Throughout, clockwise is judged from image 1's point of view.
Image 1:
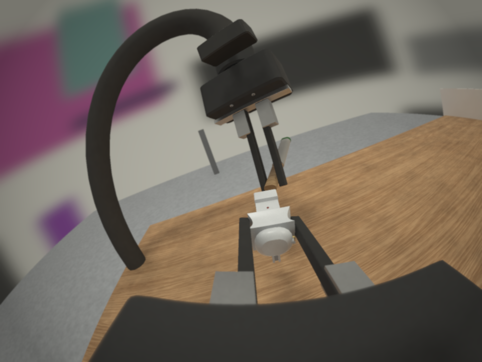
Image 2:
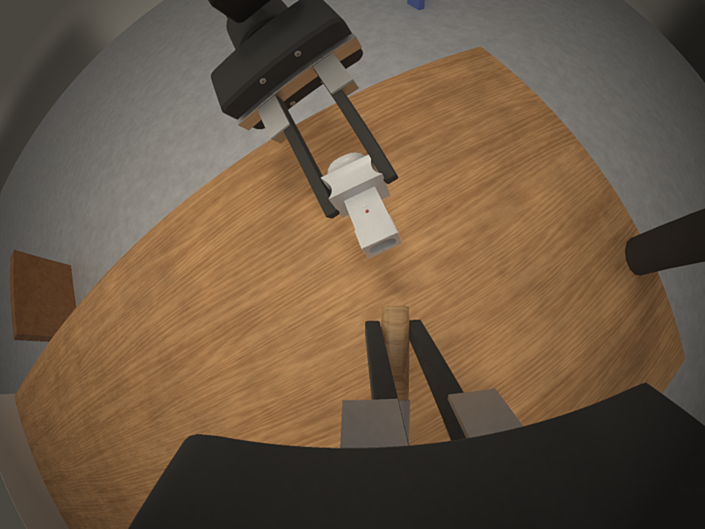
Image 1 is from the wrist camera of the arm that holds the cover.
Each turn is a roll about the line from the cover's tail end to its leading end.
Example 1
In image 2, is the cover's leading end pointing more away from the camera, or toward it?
toward
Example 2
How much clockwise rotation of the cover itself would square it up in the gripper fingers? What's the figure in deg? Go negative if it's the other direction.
11
